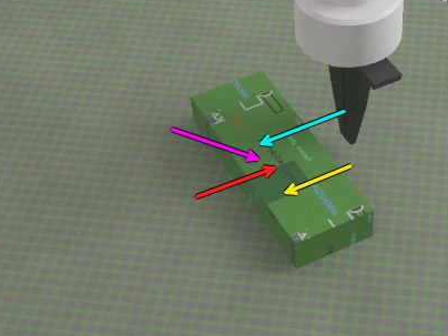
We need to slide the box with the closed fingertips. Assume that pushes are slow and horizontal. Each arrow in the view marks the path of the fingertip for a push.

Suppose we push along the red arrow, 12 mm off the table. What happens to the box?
It slides along with almost no turn.
